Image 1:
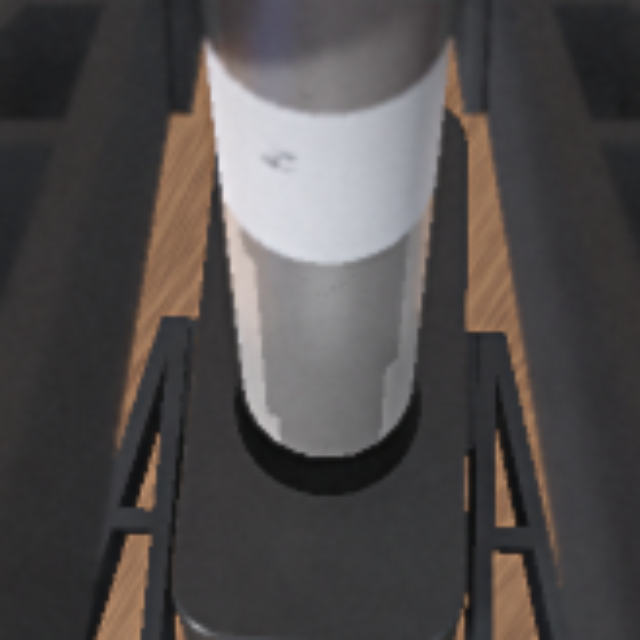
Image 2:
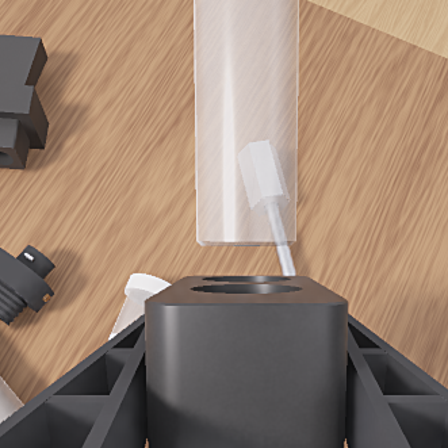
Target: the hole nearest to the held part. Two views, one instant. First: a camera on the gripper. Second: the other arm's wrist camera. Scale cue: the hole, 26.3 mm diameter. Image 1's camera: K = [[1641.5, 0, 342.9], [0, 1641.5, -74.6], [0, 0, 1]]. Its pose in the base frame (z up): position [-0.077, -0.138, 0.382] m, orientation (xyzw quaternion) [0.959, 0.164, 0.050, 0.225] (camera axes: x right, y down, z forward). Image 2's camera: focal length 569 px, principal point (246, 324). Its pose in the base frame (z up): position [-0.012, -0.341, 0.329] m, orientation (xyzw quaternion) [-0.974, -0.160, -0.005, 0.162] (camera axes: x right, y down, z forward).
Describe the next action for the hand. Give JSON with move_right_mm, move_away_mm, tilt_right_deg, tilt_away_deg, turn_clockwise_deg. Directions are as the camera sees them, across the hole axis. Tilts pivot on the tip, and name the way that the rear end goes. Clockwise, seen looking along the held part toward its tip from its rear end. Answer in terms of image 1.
{"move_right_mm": 0.0, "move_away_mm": 0.0, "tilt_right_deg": 0, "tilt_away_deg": 0, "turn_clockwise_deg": 0}
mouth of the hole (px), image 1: (328, 402)
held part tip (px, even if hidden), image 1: (328, 375)
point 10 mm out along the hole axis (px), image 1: (328, 375)
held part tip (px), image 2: (246, 245)
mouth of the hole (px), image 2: (246, 288)
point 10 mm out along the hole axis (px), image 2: (246, 245)
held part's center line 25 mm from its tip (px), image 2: (246, 133)
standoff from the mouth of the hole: 10 mm
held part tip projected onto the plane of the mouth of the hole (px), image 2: (246, 288)
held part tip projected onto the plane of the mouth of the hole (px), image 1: (328, 402)
